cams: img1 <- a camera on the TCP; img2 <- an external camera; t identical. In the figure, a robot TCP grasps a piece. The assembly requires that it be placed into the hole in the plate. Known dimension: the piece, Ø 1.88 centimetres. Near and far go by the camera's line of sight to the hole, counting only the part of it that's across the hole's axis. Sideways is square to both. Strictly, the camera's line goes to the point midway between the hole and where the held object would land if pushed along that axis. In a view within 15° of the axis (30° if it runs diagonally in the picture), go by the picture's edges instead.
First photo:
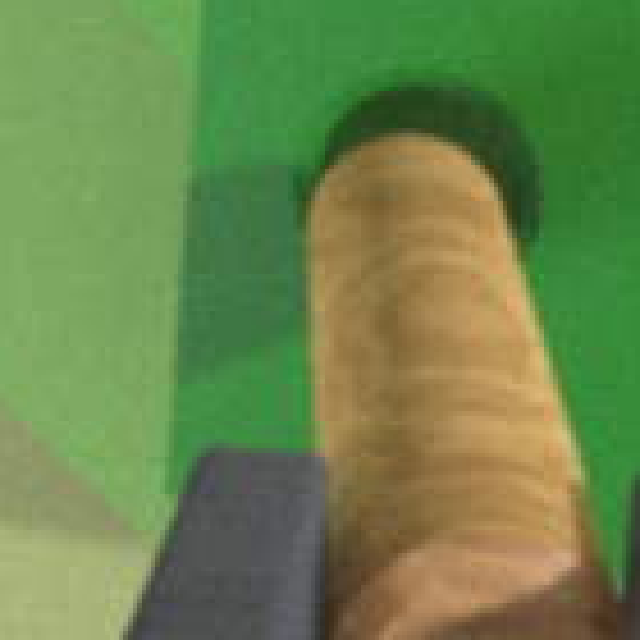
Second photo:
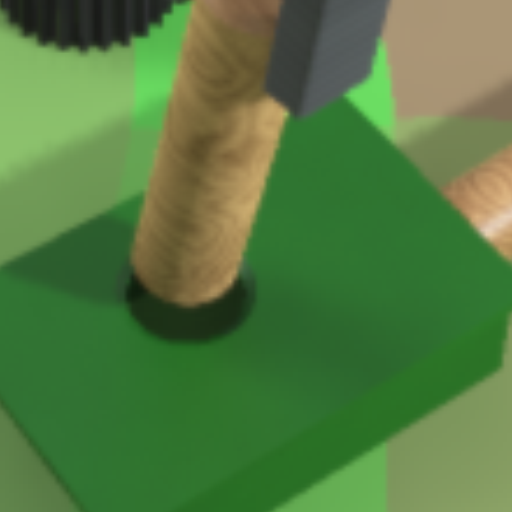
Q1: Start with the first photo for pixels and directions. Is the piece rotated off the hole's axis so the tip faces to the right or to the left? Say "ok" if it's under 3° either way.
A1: Left

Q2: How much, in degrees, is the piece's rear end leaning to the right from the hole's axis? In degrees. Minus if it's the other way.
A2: 11
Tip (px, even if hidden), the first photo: (405, 224)
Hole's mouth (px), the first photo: (417, 195)
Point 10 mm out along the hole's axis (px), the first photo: (403, 225)
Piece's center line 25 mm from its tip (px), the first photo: (421, 317)
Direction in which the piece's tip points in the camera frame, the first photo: [-0.11, -0.49, 0.87]
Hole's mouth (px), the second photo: (186, 288)
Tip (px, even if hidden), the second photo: (184, 262)
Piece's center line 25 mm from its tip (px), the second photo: (204, 189)
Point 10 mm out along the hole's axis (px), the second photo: (186, 253)
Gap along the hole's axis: 8.0 mm
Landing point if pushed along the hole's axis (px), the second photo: (183, 290)
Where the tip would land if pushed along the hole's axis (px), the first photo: (417, 199)
